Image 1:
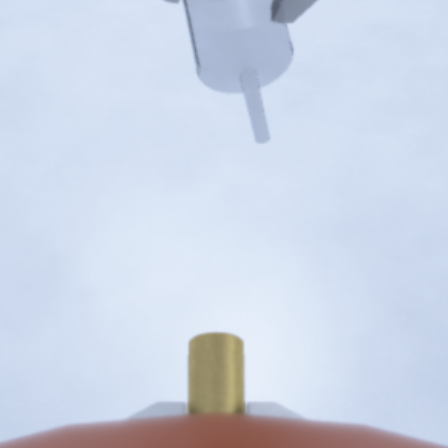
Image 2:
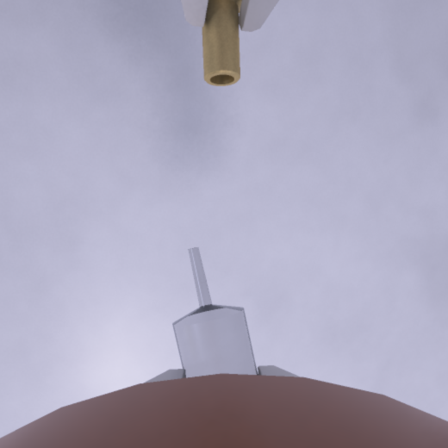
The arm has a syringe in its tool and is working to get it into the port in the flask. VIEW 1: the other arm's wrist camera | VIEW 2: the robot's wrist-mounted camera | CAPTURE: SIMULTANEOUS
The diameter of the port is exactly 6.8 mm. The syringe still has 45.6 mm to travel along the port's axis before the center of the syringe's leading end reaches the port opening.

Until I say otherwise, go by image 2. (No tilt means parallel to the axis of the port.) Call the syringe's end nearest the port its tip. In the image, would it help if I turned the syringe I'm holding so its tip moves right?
Yes
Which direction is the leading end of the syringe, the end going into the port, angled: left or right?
left
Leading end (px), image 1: [262, 139]
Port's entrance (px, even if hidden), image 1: [216, 341]
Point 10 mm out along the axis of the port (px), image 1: [216, 290]
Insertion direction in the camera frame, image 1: [0.00, 0.91, -0.42]
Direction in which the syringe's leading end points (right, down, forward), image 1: [0.17, 0.91, -0.37]
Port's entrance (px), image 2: [222, 79]
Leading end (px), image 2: [193, 248]
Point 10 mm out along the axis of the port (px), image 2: [223, 117]
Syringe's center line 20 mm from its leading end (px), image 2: [208, 315]
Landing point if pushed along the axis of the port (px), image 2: [186, 80]
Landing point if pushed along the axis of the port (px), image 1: [269, 345]
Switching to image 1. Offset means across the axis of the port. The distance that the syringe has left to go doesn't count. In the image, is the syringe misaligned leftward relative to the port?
No
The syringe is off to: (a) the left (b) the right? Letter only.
b
